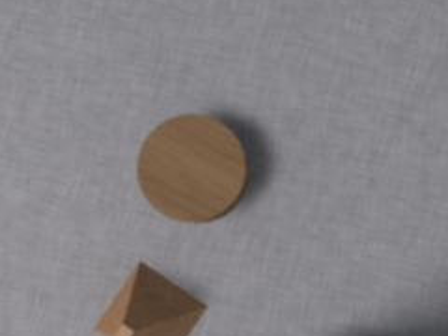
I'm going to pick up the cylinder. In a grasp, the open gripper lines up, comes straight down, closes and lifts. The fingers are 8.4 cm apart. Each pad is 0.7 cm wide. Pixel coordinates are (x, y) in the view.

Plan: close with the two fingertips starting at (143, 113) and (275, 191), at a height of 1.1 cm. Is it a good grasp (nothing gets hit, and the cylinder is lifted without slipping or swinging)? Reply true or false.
true
